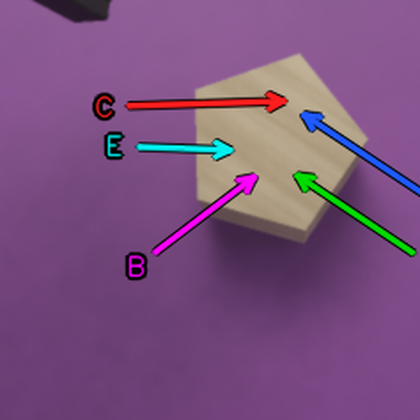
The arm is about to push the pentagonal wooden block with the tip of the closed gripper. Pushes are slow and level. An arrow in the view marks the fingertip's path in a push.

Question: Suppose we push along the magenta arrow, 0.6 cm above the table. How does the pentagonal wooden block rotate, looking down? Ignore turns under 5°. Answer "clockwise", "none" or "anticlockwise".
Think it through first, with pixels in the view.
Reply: The push goes from (155, 252) to (253, 177).
In the view, it goes mostly right.
The center of mass is at (273, 153). Projected to the push's height, it's at (274, 160).
The push's line passes through the center of mass.
Pushing right, through the center of mass, slides it with almost no turn.
Answer: none
